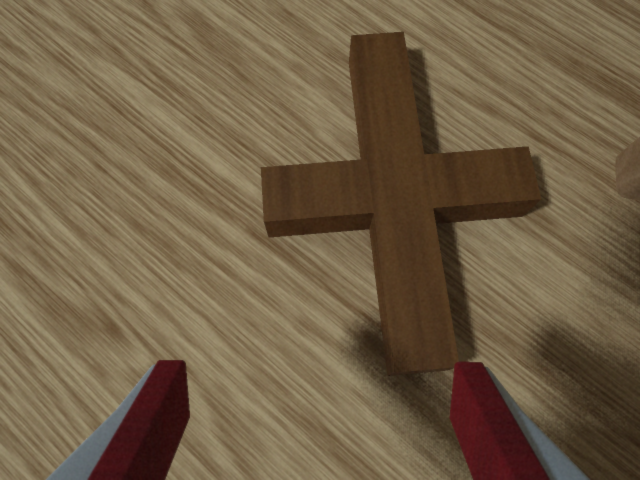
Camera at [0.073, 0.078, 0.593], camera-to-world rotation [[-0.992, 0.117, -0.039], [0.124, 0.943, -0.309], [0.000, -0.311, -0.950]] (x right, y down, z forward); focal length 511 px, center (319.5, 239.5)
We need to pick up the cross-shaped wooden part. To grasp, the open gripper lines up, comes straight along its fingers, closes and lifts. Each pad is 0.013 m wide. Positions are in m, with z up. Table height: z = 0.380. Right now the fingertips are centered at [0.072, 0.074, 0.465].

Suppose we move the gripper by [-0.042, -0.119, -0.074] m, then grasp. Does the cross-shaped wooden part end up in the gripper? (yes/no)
yes

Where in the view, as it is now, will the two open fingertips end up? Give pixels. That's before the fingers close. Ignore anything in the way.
[310, 112] and [450, 113]
